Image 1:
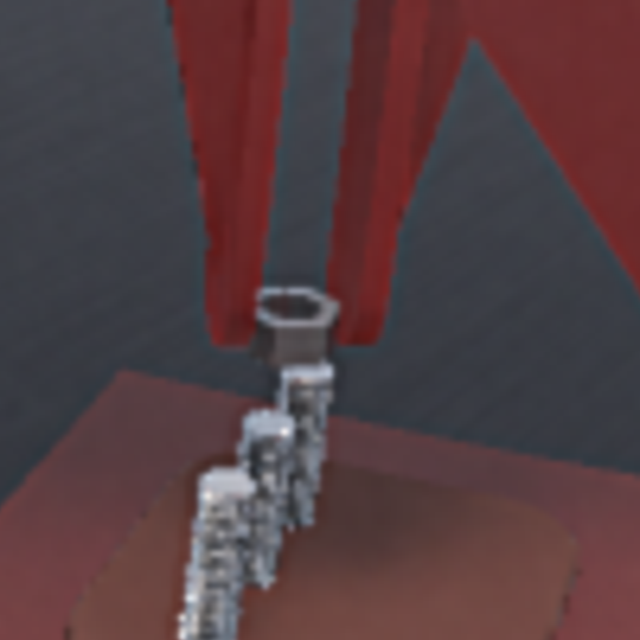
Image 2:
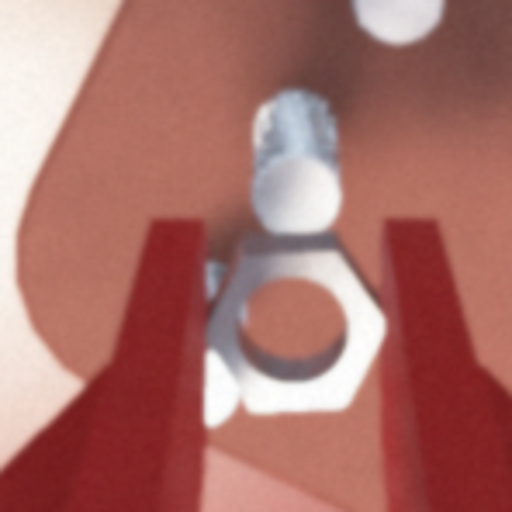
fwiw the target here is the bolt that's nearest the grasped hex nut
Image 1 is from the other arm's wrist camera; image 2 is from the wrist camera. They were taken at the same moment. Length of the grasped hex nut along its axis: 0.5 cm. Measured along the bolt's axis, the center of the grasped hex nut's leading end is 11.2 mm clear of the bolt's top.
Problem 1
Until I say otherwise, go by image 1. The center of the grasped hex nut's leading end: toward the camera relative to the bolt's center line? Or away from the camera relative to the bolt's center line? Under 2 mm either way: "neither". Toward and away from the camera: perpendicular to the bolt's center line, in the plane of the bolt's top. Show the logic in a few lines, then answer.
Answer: Image 1: leading end at (286, 348), bolt at (270, 422)
Image 2: leading end at (294, 305), bolt at (296, 197)
Let g be the gap along the axis, d the offset away from image 1's camera, and s the offset to the right in image 1
s ≈ 0.8 mm
In image 1 it looks 8.1 mm out along the axis: 0.88 g + 0.47 d = 8.1
In image 2 it looks 6.7 mm out along the axis: 0.26 g - 0.94 d + 0.22 s = 6.7
Solving: g = 11.2 mm, d = -3.8 mm
Answer: toward

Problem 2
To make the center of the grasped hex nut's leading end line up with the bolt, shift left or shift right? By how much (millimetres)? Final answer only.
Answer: left, 0.8 mm
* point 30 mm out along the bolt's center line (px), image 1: (299, 175)
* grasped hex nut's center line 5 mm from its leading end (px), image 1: (291, 307)
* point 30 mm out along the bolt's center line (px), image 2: (296, 342)
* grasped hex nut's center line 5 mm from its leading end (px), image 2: (294, 330)
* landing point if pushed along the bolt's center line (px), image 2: (294, 254)
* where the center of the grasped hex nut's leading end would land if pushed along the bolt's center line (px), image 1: (274, 439)
